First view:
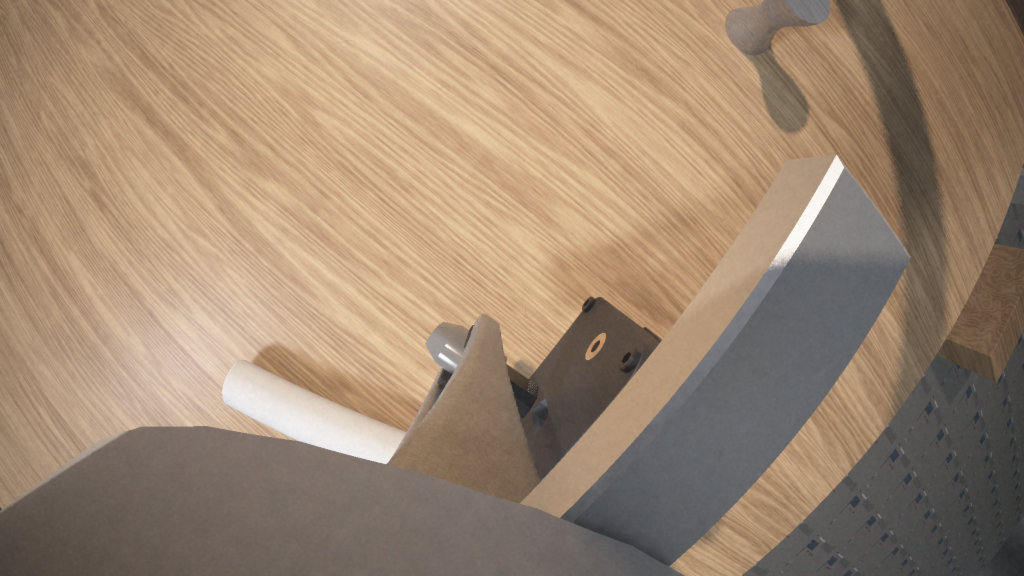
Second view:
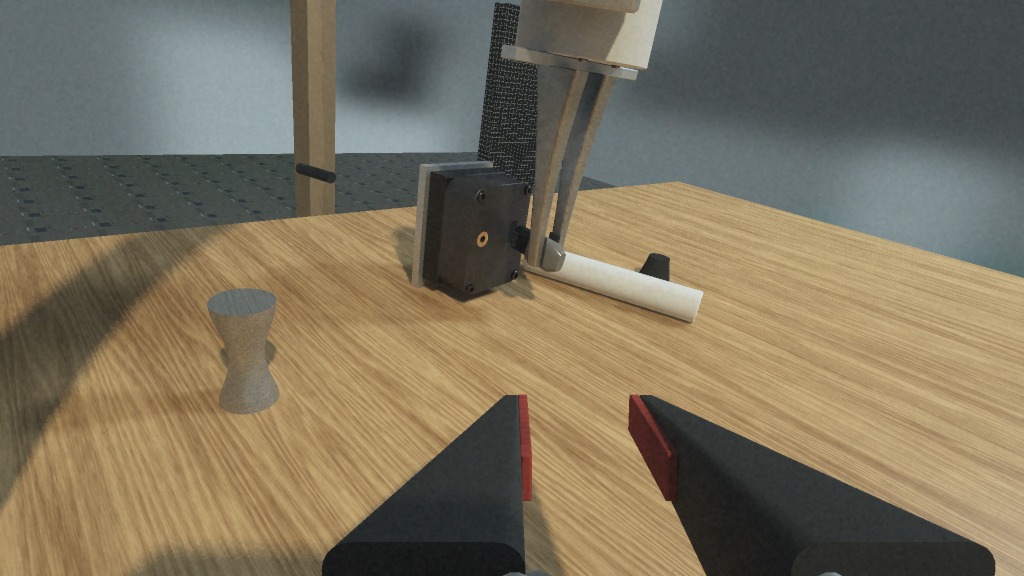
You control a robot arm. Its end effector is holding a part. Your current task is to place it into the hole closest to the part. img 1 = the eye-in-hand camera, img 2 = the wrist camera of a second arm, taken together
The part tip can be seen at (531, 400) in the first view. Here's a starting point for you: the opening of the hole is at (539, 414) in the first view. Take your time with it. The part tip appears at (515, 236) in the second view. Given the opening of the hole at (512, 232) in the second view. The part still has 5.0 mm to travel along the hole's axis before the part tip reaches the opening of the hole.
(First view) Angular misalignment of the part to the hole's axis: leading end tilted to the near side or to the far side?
near side
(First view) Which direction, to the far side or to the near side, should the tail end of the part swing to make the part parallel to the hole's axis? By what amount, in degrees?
near side, 8°
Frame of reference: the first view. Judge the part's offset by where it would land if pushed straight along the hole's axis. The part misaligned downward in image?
No
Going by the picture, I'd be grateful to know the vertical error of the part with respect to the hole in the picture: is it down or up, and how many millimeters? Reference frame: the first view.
Up, 2.4 mm
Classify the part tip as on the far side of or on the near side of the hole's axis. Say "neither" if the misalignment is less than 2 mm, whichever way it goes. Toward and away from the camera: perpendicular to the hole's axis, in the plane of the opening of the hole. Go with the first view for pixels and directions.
neither
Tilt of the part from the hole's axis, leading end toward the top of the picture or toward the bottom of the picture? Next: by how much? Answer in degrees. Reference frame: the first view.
down, 1°
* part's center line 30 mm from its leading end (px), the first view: (455, 348)
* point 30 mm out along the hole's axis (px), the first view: (463, 365)
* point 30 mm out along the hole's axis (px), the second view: (547, 246)
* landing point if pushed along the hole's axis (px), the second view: (509, 234)
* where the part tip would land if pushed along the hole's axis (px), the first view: (543, 408)
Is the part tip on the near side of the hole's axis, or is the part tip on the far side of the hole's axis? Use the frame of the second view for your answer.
near side
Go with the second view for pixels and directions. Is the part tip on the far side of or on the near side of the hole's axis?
near side
